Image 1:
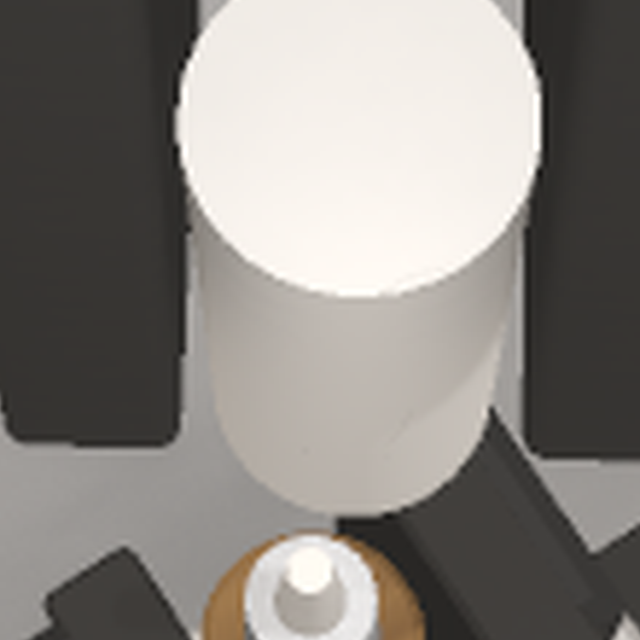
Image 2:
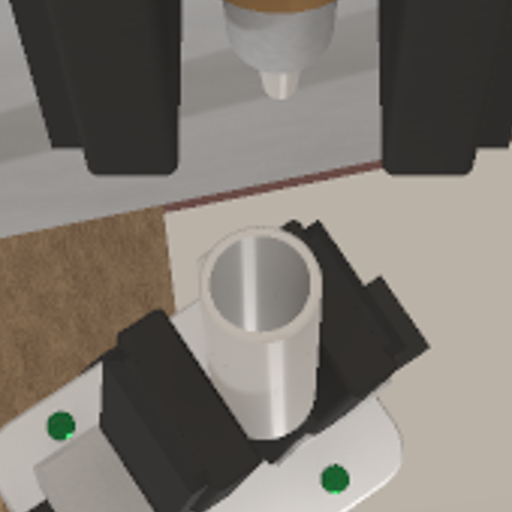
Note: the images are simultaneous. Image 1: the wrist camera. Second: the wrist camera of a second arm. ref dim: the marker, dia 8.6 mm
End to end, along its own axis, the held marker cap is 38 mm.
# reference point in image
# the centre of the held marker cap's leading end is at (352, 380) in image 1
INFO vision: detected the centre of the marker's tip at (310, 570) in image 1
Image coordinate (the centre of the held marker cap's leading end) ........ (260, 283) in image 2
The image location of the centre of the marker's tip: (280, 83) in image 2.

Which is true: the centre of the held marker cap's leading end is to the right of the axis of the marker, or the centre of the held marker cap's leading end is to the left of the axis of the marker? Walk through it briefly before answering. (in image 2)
Leading end at (260, 283), marker at (280, 83)
Gap along the axis ≈ 44.2 mm
Pushed straight on, it lands at (254, 94)
Its miss has a component of 25.8 px to the left
Scale that way ≈ 13.14 px/mm
Offset = 25.8 / 13.14 = 2.0 mm
So: Left
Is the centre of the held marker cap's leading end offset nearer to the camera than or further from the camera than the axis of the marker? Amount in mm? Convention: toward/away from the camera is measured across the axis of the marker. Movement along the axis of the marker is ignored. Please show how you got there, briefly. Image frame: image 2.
Leading end at (260, 283), marker at (280, 83)
Gap along the axis ≈ 44.2 mm
Pushed straight on, it lands at (254, 94)
Its miss has a component of 9.9 px nearer to the camera
Scale that way ≈ 11.92 px/mm
Offset = 9.9 / 11.92 = 0.8 mm
So: Nearer, 0.8 mm
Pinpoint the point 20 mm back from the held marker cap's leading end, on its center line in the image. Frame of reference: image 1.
(356, 259)
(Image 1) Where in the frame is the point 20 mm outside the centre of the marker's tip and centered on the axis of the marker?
(307, 498)
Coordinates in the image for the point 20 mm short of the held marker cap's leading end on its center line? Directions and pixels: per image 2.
(262, 343)
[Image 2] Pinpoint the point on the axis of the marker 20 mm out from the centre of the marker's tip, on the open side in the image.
(280, 182)
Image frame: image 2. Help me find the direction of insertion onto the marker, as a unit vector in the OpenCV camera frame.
[0.00, -0.40, -0.92]
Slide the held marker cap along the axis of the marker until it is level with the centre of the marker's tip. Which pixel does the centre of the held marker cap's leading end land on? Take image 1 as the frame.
(347, 564)
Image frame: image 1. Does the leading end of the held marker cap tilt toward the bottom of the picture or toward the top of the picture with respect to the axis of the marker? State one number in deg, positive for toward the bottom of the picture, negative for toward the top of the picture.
0
